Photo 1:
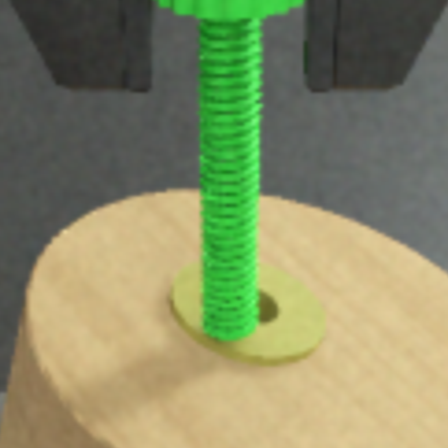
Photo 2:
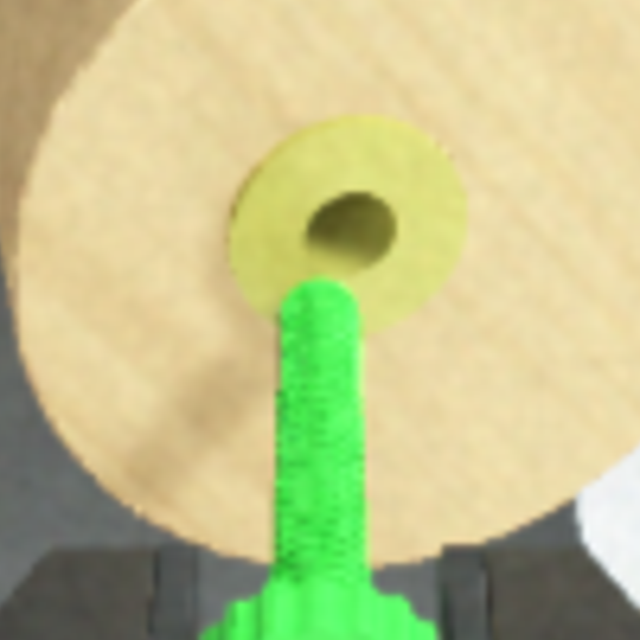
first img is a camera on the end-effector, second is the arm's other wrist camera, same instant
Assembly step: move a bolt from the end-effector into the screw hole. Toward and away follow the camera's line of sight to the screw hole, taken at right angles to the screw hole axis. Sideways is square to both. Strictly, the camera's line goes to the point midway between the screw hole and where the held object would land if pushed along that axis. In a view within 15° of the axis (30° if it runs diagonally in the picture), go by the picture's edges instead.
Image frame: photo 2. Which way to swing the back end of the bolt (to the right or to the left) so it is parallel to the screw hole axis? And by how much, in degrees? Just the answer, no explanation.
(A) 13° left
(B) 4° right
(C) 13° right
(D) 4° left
C

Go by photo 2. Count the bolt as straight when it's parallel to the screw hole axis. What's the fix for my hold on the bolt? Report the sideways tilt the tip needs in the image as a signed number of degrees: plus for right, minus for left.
-13°

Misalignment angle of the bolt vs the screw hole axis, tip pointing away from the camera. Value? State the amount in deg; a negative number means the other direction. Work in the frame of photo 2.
6

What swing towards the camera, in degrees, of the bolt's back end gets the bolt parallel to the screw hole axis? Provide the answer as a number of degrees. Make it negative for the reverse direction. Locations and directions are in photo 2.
-6

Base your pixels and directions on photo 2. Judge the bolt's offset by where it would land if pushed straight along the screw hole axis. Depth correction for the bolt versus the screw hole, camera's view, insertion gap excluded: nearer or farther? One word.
nearer

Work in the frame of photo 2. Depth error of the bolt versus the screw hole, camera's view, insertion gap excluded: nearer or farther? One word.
farther
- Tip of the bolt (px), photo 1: (229, 325)
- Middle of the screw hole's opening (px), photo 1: (249, 304)
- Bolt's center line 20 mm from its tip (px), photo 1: (229, 159)
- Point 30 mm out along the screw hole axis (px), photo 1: (326, 63)
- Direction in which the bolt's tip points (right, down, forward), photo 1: [0.00, 0.85, 0.53]
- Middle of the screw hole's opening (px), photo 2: (350, 233)
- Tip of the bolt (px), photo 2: (319, 312)
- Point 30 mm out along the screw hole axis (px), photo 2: (481, 495)
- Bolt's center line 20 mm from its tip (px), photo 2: (319, 486)
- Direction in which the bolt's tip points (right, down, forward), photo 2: [0.00, -0.35, 0.94]
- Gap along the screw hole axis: 0.8 mm
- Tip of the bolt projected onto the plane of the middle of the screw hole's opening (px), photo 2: (317, 306)
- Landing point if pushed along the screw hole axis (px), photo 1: (227, 331)
